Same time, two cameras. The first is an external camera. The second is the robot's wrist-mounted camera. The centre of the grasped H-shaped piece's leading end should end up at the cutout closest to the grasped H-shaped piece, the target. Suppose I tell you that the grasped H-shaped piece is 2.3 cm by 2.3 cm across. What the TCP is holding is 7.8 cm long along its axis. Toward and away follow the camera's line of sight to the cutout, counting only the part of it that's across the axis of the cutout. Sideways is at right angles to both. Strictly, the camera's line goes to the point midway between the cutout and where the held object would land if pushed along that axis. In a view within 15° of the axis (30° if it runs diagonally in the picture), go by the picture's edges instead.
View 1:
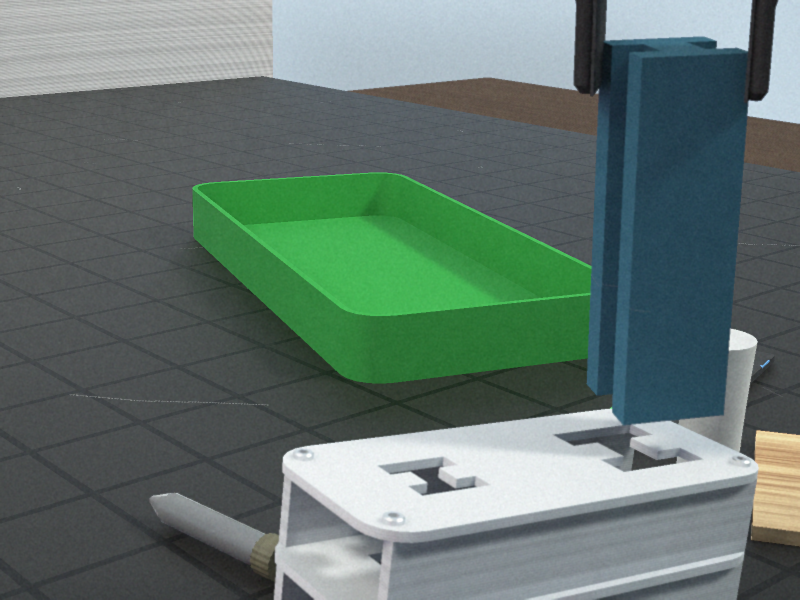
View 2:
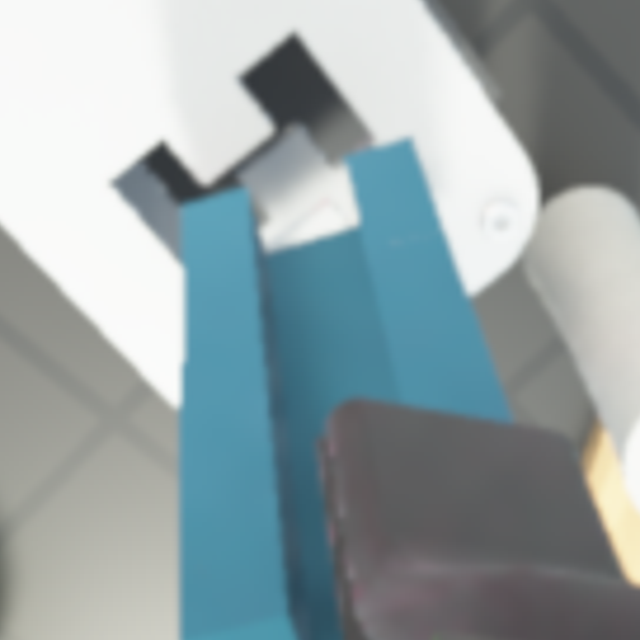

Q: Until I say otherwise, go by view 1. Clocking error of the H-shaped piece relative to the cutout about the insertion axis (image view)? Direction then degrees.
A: CW 21 deg

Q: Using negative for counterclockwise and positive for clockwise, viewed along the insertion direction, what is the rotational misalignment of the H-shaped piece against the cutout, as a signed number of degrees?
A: +21°

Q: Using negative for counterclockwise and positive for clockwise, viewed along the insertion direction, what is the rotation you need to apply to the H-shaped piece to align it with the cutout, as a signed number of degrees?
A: -21°

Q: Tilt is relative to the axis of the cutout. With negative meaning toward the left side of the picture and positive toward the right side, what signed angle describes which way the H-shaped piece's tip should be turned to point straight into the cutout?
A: -5°

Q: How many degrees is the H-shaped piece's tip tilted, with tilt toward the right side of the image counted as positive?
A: 5°

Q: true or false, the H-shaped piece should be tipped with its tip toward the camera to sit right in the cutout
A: true

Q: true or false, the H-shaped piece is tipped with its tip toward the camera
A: false

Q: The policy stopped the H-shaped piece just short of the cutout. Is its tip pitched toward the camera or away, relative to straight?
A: Its tip is pitched away from the camera.

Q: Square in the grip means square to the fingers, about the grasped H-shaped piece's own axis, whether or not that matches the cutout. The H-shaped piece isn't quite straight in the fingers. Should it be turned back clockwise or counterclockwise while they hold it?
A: It should be turned back clockwise, 28 degrees.

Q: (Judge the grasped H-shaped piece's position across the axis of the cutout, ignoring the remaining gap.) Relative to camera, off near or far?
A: Far

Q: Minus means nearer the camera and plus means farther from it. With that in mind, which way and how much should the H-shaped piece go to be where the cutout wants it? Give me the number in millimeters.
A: -5 mm

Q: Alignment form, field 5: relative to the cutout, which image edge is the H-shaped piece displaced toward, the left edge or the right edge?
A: Right edge

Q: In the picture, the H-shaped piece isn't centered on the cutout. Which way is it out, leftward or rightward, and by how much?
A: Rightward, 4 mm
